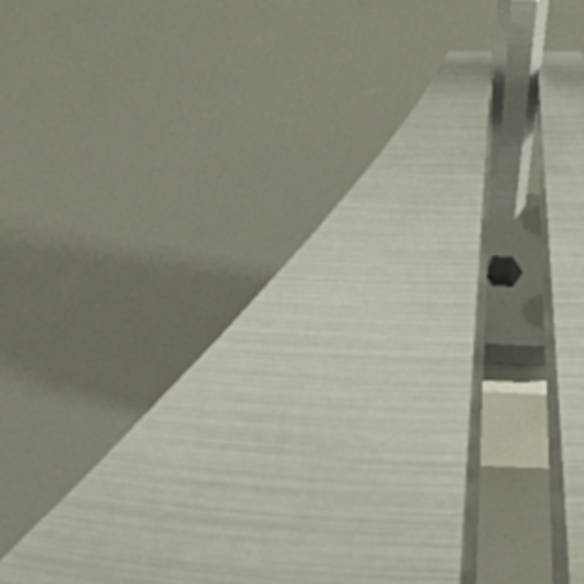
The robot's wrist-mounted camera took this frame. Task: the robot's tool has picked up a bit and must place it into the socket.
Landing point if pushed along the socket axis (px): [491, 270]
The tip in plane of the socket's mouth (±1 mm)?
No
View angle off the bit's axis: 35°
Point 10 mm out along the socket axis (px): [510, 234]
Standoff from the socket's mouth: 16.9 mm
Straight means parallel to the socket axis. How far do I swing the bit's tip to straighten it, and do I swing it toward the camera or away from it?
2°, toward the camera
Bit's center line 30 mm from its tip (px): [518, 55]
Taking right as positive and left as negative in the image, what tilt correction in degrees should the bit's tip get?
-4°
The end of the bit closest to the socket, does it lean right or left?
It leans right.
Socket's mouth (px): [502, 271]
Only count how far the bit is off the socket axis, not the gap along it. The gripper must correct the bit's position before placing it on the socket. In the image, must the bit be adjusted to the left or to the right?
To the right
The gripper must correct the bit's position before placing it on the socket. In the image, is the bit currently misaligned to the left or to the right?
To the left
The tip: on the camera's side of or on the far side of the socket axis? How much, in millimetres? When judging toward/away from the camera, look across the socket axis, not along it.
Camera's side, 0.4 mm
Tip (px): [504, 206]
